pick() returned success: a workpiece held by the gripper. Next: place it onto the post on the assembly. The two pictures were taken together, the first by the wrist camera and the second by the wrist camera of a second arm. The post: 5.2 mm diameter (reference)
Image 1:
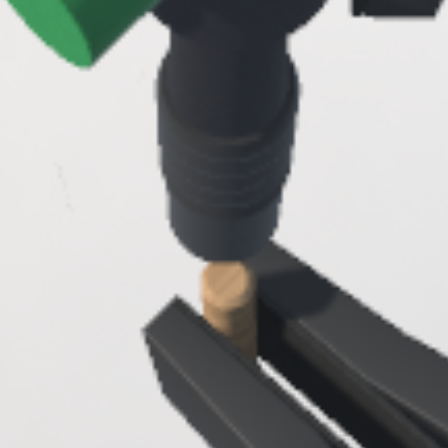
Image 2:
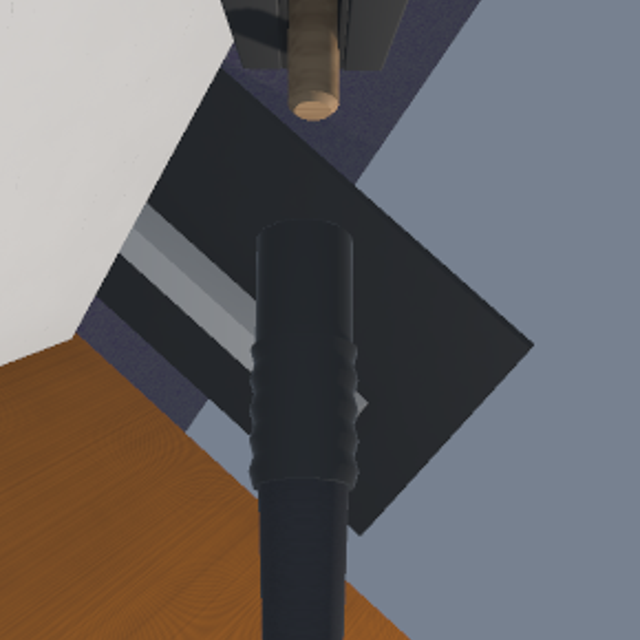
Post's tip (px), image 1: (227, 279)
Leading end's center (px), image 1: (223, 211)
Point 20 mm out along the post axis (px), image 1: (221, 190)
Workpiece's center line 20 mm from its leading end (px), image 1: (227, 112)
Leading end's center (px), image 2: (304, 238)
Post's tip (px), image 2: (312, 111)
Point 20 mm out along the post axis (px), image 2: (312, 300)
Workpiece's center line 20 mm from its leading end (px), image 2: (303, 432)
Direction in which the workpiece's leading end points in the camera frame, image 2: [0.00, -0.98, 0.19]
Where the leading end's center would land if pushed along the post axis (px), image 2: (305, 114)
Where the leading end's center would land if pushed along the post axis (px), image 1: (227, 268)
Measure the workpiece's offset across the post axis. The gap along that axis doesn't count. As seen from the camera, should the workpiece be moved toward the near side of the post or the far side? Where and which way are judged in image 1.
near
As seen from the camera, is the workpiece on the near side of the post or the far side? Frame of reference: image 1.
far
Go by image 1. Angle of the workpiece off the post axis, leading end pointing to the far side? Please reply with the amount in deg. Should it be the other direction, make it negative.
2.2
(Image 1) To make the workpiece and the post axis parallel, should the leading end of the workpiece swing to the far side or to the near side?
Near side
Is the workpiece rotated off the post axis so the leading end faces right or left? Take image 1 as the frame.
Left
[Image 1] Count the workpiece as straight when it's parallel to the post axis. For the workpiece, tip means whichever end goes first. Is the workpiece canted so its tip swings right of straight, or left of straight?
Left
